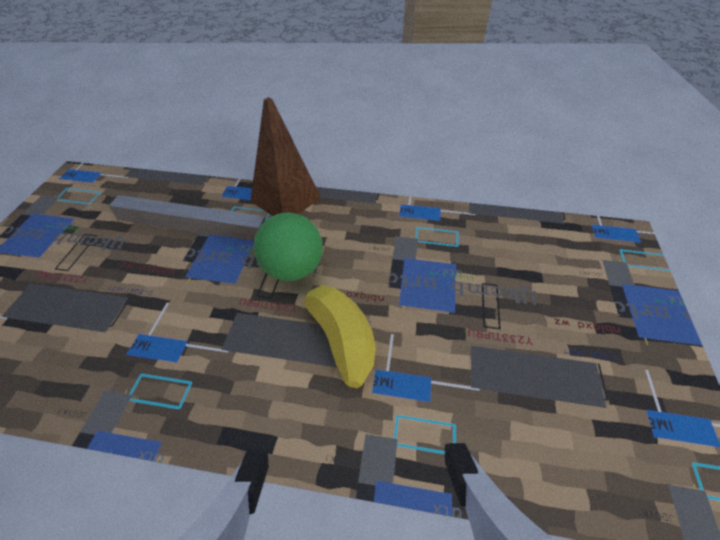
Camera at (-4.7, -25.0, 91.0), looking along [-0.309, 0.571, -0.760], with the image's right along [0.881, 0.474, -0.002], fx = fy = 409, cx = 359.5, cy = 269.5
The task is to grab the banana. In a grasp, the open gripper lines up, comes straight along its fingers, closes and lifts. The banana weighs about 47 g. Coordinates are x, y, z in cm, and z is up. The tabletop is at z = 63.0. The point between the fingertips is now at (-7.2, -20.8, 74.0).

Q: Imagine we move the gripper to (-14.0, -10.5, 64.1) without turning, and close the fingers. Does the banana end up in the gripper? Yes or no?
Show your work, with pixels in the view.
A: Open fingertips: (299, 328) and (389, 326)
Their height above the table: 1.1 cm
Way in: clear.
The fingers overlap it by 2.8 cm from their tips.
Width at the pads: 3.9 cm
Once gripped, the pads press on it about 10° from head-on.
Weight: about 47 g
Center of mass: (341, 326)
The pads can hold that.
Answer: Yes
